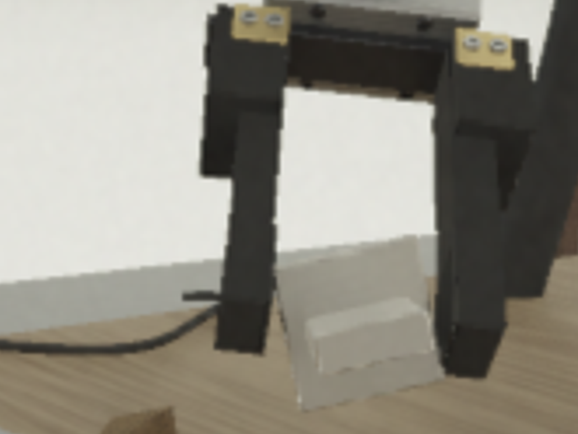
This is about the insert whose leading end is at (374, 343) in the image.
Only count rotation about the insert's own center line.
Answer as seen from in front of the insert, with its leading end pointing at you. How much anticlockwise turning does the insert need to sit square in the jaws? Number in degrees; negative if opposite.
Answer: -19.6
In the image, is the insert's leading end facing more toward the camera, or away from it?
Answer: Toward
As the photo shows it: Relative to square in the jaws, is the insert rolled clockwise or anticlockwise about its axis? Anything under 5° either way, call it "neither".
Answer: Anticlockwise
